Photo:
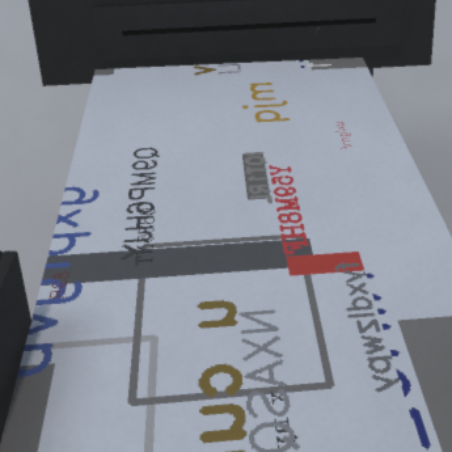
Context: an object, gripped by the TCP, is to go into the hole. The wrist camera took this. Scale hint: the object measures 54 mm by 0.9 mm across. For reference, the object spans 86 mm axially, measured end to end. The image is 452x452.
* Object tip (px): (231, 65)
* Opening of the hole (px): (250, 26)
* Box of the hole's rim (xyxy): [127, 18, 371, 35]
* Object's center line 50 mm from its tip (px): (250, 226)
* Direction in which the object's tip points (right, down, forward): [-0.10, -0.43, 0.90]

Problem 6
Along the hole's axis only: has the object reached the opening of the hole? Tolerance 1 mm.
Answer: No
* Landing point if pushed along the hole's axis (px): (230, 45)
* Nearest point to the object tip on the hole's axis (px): (252, 45)
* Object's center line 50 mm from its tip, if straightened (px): (239, 218)

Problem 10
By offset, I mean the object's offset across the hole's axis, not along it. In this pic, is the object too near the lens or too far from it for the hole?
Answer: Too far

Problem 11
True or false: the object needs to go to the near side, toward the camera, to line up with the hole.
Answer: True

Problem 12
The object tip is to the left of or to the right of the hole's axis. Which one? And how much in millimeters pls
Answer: Left, 4.7 mm

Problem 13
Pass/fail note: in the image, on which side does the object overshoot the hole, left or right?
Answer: Left

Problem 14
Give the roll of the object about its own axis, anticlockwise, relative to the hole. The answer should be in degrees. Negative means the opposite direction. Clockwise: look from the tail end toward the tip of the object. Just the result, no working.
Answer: -1

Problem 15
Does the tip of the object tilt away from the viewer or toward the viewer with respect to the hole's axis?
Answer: Toward

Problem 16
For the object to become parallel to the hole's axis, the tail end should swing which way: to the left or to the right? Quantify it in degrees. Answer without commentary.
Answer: Left, 2°

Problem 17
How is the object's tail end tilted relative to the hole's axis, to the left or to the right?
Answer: Right
